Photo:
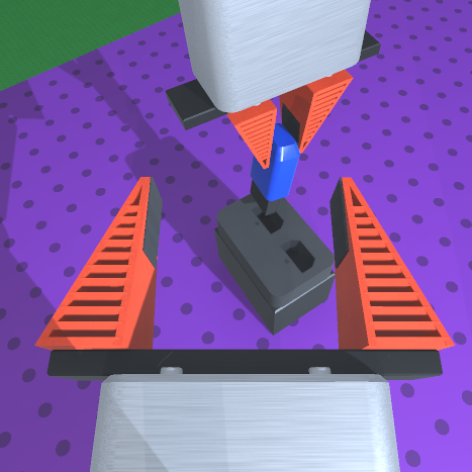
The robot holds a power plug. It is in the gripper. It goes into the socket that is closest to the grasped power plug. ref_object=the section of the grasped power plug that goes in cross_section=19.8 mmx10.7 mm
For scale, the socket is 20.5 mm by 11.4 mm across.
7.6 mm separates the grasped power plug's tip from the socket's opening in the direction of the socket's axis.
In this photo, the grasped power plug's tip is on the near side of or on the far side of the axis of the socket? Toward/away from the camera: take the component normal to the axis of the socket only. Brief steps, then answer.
Tip at (265, 201), socket at (269, 217)
Gap along the axis ≈ 7.6 mm
Pushed straight in, it lands at (265, 208)
Its miss has a component of 8.8 px to the far side
Scale that way ≈ 1.36 px/mm
Offset = 8.8 / 1.36 = 6.5 mm
Answer: far side
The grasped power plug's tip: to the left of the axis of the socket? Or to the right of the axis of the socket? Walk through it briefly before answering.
Tip at (265, 201), socket at (269, 217)
Gap along the axis ≈ 7.6 mm
Pushed straight in, it lands at (265, 208)
Its miss has a component of 4.3 px left
Scale that way ≈ 1.64 px/mm
Offset = 4.3 / 1.64 = 2.6 mm
Answer: left
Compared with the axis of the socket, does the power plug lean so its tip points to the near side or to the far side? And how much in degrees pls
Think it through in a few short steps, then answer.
Tip at (265, 201)
50 mm back along its center line: (279, 138)
If it were straight, that would be at (266, 144)
The difference has a component of 6.8 px to the far side
At about 1.45 px/mm, that's 6.8 / 1.45 = 4.7 mm
Its top leans asin(4.7 / 50) = 5° that way, so its tip points to the near side
Answer: 5 degrees to the near side
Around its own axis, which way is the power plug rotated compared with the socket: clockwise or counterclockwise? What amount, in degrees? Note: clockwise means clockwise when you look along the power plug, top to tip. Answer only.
6 degrees clockwise
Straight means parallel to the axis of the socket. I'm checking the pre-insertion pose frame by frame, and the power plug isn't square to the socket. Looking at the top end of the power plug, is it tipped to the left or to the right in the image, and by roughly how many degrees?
To the right, about 8°
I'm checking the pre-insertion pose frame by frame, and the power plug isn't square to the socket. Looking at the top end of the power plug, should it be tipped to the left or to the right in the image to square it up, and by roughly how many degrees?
To the left, about 8°
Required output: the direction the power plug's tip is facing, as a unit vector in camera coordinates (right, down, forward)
[-0.12, 0.63, 0.77]
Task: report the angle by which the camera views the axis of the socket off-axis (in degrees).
33
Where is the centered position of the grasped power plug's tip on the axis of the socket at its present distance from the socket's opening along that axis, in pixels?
(269, 210)
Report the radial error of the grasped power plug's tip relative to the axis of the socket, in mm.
7.0
